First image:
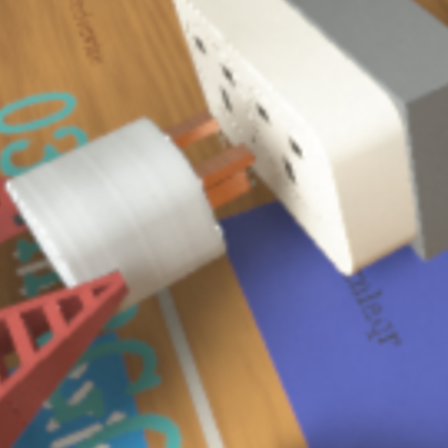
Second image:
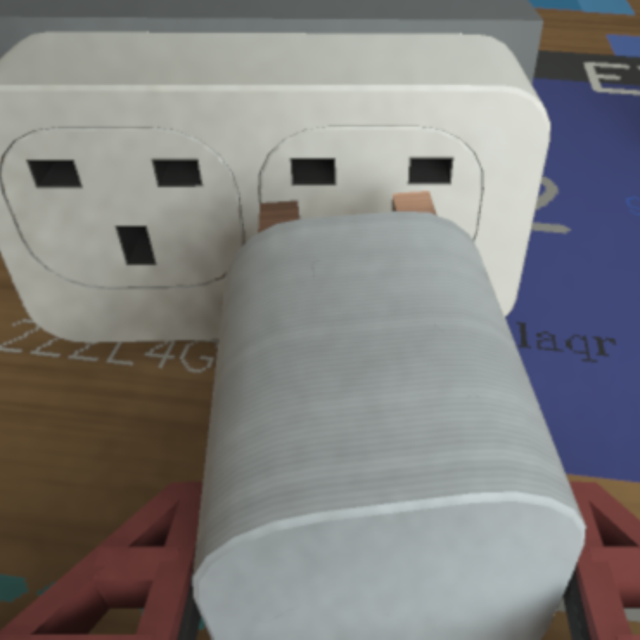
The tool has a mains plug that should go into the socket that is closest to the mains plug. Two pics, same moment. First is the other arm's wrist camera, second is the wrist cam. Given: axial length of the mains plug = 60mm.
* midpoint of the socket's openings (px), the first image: [285, 153]
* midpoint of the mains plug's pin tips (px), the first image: [239, 158]
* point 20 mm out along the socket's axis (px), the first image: [226, 180]
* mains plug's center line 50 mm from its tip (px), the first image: [85, 238]
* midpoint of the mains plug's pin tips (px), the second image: [347, 248]
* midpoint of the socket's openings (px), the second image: [371, 212]
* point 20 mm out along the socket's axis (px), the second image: [376, 281]
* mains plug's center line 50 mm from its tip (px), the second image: [382, 524]
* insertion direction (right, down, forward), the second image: [-0.05, -0.60, 0.80]
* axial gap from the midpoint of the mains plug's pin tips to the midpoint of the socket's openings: 13.0 mm
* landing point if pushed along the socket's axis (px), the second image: [347, 205]
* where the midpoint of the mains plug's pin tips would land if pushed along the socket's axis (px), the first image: [277, 141]
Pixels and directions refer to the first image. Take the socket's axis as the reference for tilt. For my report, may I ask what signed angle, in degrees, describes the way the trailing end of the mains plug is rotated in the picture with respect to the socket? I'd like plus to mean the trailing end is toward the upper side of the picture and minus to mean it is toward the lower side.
-3°
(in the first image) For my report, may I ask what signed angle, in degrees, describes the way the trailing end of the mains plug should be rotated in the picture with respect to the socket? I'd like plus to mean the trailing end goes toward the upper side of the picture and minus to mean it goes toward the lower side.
+3°
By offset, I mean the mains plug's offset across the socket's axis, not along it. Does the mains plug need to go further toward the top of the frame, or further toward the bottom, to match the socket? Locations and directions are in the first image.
Further toward the bottom
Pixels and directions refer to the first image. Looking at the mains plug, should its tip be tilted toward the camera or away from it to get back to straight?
toward
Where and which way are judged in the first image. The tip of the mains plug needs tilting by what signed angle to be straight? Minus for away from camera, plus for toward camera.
+3°
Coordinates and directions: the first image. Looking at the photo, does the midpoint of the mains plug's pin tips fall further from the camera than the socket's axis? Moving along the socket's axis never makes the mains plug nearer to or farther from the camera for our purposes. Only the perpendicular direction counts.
yes
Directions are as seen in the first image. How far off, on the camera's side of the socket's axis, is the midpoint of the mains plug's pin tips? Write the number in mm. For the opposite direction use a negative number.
-2.5
